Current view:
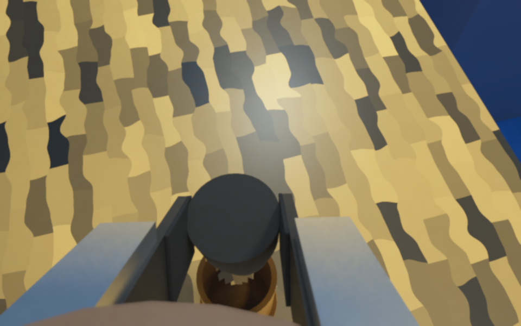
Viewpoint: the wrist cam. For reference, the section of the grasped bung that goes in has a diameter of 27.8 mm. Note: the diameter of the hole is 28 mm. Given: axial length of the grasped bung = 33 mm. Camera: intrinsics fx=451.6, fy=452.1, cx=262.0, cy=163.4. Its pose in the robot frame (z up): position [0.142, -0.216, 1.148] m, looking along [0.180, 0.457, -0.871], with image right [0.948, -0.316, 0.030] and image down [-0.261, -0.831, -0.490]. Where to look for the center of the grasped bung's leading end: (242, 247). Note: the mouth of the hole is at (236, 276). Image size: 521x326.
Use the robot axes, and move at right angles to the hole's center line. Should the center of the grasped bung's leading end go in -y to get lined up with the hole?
Yes
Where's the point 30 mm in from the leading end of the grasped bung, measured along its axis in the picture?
(234, 219)
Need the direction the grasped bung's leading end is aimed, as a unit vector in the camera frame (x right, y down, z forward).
[0.05, 0.46, 0.89]
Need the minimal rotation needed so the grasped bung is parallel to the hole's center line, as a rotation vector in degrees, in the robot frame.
[0, 5, 0]
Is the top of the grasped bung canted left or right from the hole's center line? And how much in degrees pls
Left, 5°
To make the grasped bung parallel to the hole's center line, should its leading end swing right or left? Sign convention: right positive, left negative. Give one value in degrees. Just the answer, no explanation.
-5
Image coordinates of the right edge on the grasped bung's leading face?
(270, 245)
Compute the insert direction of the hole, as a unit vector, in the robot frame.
[0.00, 0.00, -1.00]
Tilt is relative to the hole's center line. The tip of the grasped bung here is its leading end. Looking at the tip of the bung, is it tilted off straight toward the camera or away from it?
Away
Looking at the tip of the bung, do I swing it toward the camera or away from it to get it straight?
Toward
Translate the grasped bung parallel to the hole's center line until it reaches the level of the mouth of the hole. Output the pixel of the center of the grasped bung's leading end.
(243, 261)
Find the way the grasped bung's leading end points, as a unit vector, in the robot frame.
[0.09, 0.01, -1.00]
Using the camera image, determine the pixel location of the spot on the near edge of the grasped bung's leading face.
(244, 275)
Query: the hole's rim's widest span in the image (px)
70 px
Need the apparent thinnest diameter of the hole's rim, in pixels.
68 px
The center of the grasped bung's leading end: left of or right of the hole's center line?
Right
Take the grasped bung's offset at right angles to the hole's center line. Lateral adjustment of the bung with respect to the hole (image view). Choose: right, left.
Left
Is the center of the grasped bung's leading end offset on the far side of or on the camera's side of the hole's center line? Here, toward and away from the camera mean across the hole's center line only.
Far side
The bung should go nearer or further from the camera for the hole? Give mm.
Nearer, 5.9 mm.
